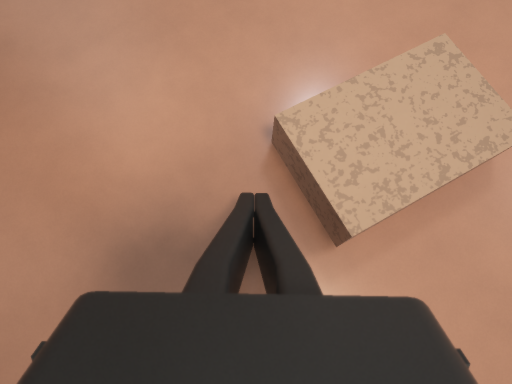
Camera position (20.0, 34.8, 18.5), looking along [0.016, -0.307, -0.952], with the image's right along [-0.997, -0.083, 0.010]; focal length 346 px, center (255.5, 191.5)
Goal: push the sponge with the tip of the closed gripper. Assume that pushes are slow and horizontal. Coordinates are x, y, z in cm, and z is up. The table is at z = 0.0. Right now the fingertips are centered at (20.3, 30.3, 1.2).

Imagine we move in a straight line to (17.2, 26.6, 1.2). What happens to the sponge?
It slides, and turns clockwise by about 10° (seen from above).

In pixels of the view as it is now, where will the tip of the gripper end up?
(316, 152)
